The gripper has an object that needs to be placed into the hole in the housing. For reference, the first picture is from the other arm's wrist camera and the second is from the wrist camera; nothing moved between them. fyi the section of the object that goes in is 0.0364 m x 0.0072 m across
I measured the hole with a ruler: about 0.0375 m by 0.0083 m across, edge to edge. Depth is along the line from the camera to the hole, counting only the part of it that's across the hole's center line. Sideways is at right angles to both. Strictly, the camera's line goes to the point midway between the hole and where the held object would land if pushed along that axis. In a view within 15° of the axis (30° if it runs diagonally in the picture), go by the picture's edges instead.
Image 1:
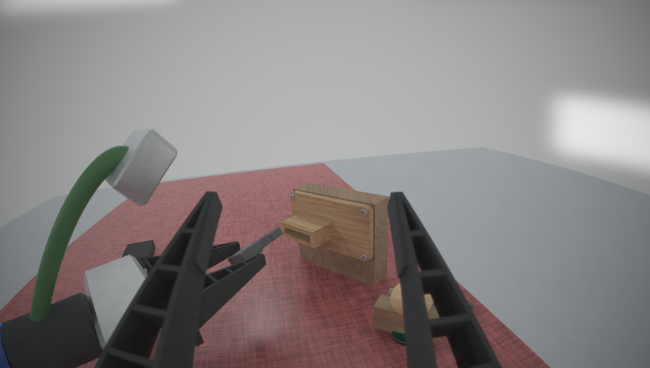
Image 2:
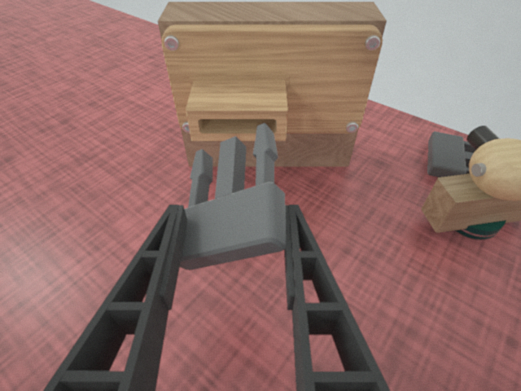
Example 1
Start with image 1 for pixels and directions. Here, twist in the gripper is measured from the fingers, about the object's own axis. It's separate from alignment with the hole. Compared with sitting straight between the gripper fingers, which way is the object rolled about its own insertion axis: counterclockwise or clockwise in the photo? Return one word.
counterclockwise
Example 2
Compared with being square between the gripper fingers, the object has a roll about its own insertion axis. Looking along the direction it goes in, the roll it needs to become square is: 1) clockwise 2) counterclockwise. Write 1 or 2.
1
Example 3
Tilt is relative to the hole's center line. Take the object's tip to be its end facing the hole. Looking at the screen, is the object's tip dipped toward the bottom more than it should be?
No
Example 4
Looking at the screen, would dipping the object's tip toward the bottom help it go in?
Yes
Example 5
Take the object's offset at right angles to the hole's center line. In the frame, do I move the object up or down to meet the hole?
down
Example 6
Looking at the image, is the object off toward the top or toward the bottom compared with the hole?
It's off toward the top of the image.
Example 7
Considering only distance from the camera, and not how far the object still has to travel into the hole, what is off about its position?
It is too close to the camera
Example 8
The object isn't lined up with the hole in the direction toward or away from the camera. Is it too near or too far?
Too near
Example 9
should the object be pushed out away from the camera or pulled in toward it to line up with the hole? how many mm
pushed out away from the camera, 7 mm
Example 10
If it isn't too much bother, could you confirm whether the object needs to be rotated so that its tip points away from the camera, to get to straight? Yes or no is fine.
Yes
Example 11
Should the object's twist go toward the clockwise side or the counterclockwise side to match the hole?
clockwise
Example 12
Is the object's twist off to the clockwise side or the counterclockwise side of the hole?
counterclockwise
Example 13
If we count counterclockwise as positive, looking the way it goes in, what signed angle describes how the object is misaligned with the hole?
31°
